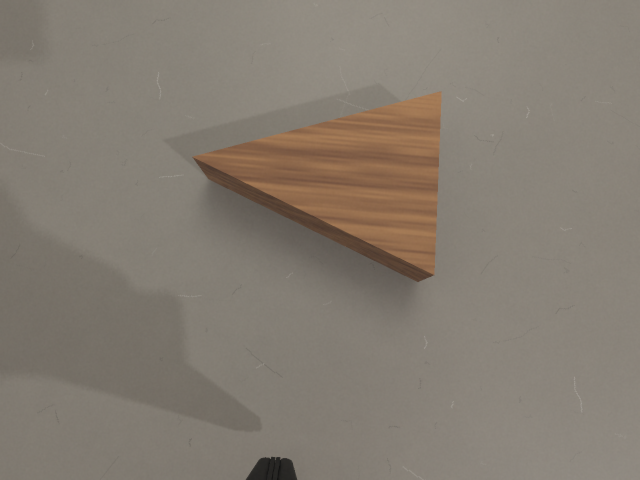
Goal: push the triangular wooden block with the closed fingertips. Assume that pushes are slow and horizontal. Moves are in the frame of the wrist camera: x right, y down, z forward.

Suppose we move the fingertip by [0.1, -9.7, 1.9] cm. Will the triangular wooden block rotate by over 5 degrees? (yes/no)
yes

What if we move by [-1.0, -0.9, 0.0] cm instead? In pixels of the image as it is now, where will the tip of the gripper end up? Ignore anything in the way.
[243, 432]
